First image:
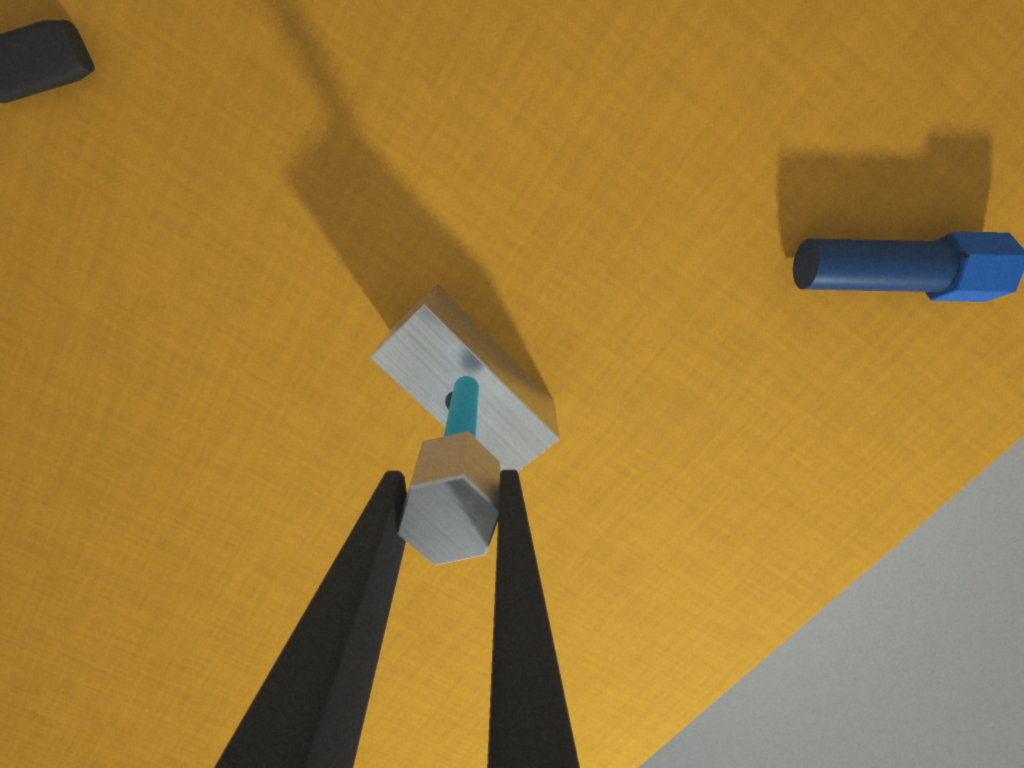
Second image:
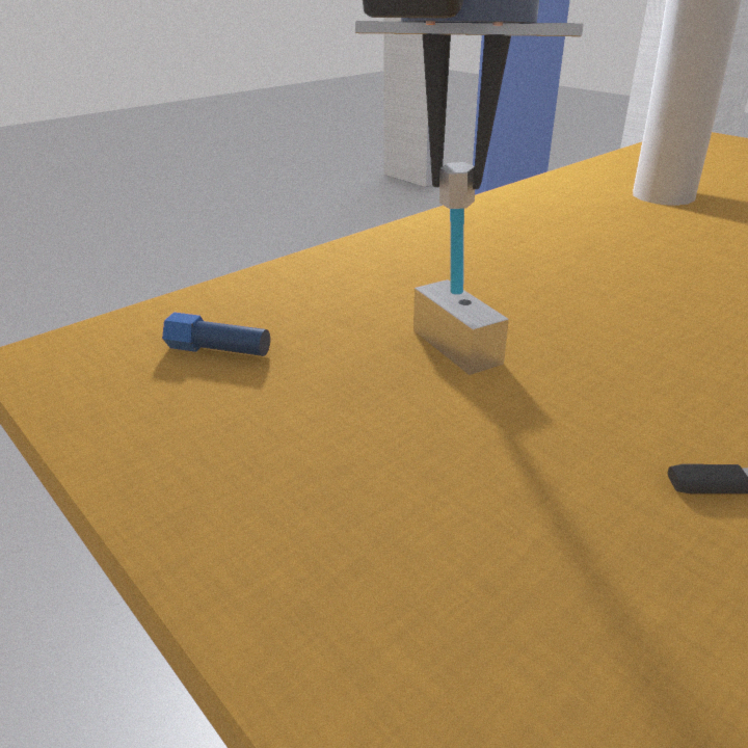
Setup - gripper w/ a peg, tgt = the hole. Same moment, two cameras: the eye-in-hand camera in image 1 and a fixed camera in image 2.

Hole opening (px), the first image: (457, 402)
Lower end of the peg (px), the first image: (466, 388)
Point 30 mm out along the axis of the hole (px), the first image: (447, 441)
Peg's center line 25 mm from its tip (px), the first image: (462, 415)
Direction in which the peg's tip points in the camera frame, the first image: [-0.04, -0.31, 0.95]
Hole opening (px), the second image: (465, 302)
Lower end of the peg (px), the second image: (456, 291)
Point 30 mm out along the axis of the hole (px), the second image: (468, 260)
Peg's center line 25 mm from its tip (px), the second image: (457, 256)
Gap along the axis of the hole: 12 mm
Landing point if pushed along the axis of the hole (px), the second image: (455, 308)
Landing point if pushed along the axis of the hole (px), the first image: (469, 374)

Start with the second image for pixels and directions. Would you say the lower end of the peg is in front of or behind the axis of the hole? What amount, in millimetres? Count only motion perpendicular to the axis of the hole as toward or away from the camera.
10 mm in front

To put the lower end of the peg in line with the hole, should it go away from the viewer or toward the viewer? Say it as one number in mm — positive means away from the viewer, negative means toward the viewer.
+10

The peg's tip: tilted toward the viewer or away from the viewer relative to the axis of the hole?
Away

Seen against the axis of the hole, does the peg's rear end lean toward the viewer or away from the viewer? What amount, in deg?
4 degrees toward

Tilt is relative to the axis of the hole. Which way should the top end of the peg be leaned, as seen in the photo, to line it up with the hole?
Right

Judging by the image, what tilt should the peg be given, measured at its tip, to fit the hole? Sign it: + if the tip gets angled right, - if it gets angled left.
-3°
